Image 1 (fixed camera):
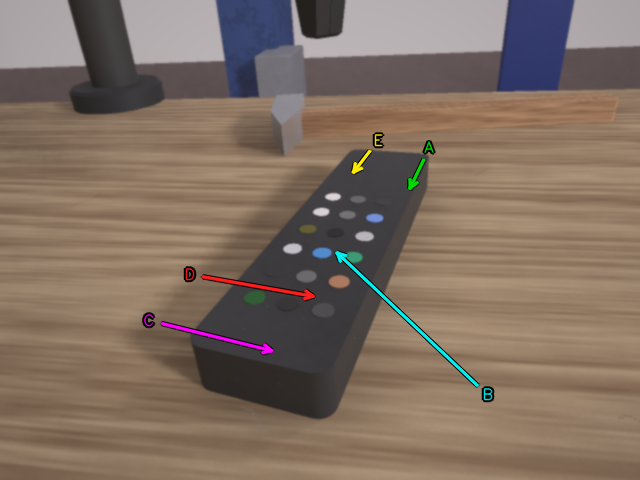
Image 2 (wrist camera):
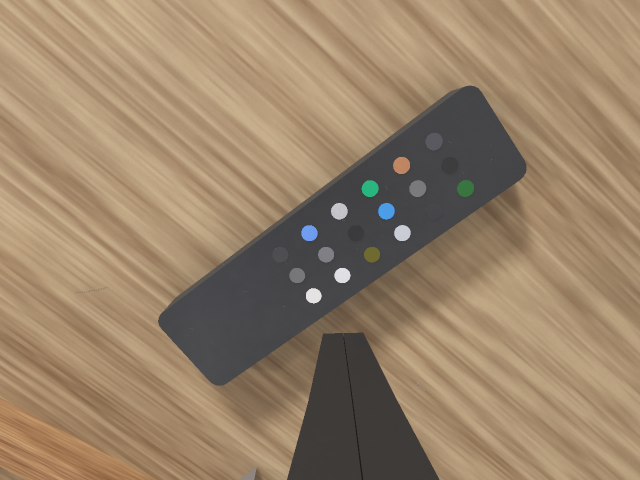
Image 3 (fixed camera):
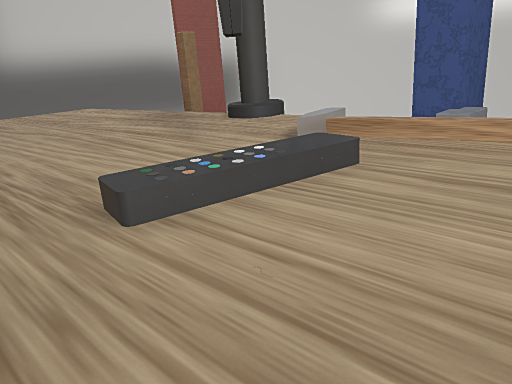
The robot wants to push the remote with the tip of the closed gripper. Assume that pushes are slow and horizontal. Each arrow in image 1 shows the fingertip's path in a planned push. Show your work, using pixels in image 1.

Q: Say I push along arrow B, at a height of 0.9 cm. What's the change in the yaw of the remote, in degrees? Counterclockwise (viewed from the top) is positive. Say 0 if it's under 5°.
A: Center of mass: [345, 238]
Path: [477, 385] to [337, 253]
Looking along the push, its line passes 0.9 cm left of the center of mass.
Pushing on the left turns it clockwise.
Answer: -18
